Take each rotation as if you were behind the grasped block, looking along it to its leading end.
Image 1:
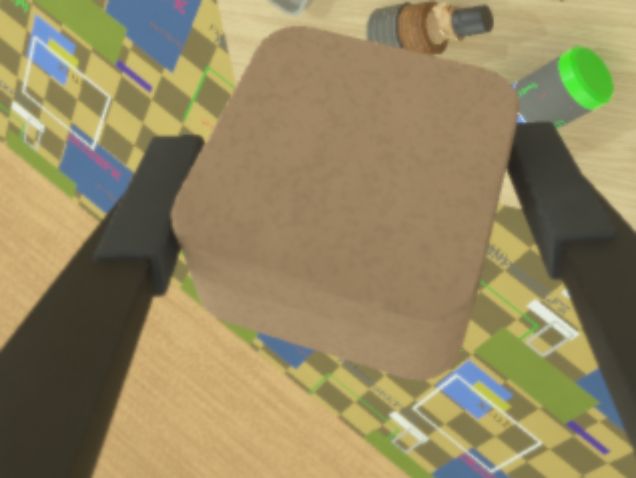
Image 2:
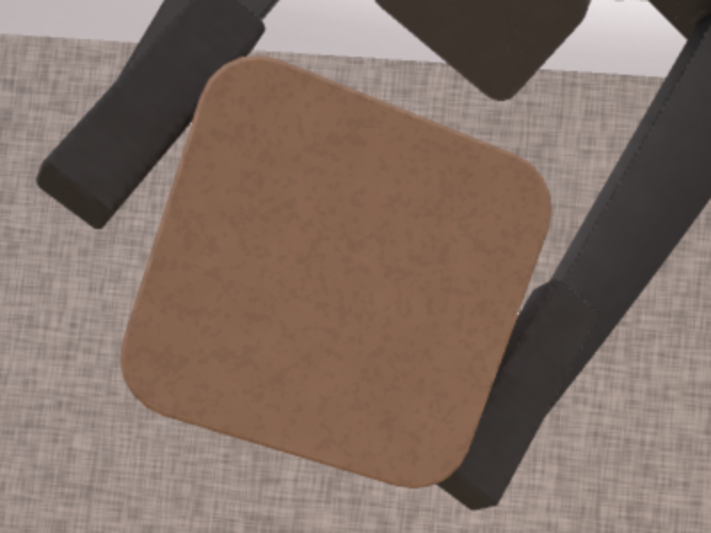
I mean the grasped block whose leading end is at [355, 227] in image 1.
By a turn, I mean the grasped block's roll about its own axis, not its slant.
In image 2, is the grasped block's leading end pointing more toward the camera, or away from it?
Toward
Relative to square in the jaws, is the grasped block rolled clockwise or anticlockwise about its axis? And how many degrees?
Clockwise, 19°
